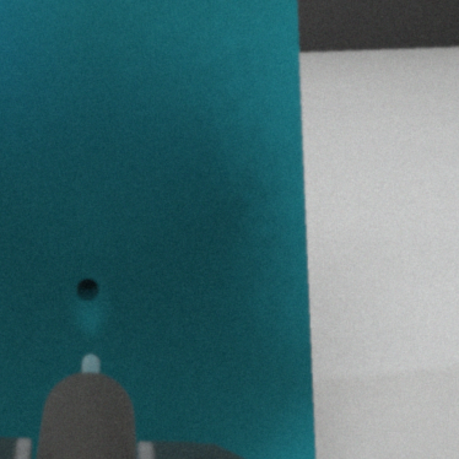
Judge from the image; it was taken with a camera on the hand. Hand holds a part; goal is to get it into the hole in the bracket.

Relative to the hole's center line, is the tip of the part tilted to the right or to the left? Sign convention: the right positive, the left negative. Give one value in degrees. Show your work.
Tip at (91, 354)
20 mm back along its center line: (88, 426)
If it were straight, that would be at (90, 426)
The difference has a component of 2.5 px to the left
At about 10.66 px/mm, that's 2.5 / 10.66 = 0.2 mm
Its rear end leans asin(0.2 / 20) = 1° that way, so its tip points to the right
So: 1
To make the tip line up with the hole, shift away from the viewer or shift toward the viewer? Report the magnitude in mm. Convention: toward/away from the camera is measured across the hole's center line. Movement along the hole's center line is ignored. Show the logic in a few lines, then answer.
Tip at (91, 354), hole at (87, 289)
Gap along the axis ≈ 3.3 mm
Pushed straight in, it lands at (91, 345)
Its miss has a component of 55.3 px away from the viewer
Scale that way ≈ 8.67 px/mm
Offset = 55.3 / 8.67 = 6.4 mm
So: 6.4 mm toward
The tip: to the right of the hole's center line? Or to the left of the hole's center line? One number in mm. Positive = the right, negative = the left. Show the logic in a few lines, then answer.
Tip at (91, 354), hole at (87, 289)
Gap along the axis ≈ 3.3 mm
Pushed straight in, it lands at (91, 345)
Its miss has a component of 4.2 px to the right
Scale that way ≈ 8.66 px/mm
Offset = 4.2 / 8.66 = 0.5 mm
So: 0.5
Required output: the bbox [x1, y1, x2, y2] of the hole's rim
[76, 278, 99, 301]
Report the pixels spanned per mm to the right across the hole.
8.7
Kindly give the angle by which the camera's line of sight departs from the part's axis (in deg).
19
